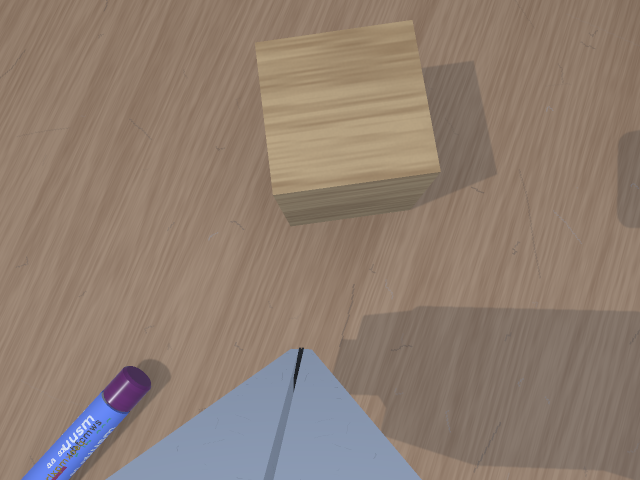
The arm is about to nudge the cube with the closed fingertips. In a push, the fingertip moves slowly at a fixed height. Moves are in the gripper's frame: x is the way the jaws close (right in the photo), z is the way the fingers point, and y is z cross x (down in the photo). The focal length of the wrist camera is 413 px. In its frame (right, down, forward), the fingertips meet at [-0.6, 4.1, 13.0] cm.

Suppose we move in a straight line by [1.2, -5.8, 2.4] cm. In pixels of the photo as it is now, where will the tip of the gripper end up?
[341, 177]

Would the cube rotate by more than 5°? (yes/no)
no

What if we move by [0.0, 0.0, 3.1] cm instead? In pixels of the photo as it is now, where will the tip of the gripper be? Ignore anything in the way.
[308, 325]

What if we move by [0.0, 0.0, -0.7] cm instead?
[299, 381]

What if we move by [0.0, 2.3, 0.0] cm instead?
[301, 431]

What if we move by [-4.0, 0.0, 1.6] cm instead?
[194, 340]

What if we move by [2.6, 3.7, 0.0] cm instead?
[379, 468]
